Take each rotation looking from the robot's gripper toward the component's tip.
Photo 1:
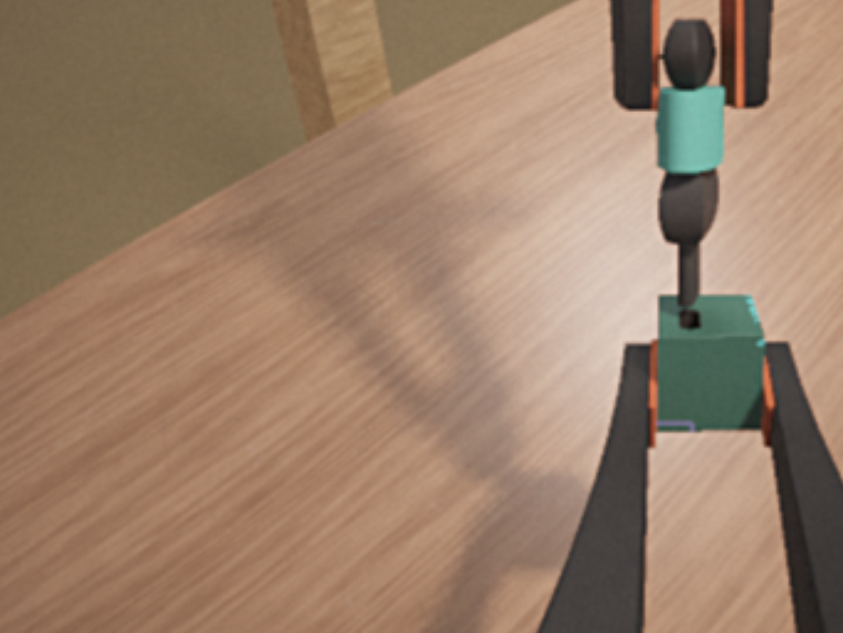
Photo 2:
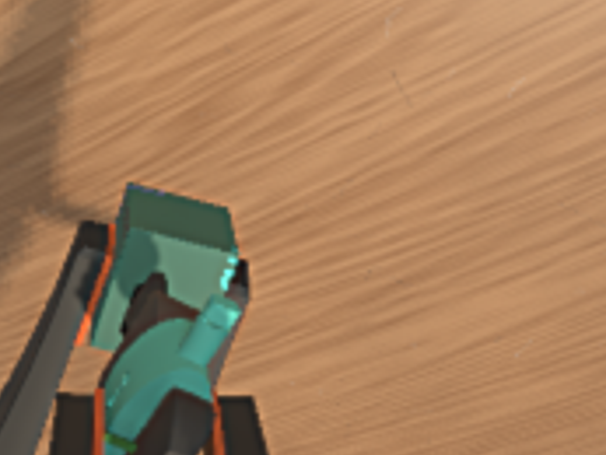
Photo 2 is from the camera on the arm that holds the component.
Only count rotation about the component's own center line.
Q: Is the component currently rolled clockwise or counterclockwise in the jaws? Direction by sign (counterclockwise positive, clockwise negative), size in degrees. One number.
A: -27
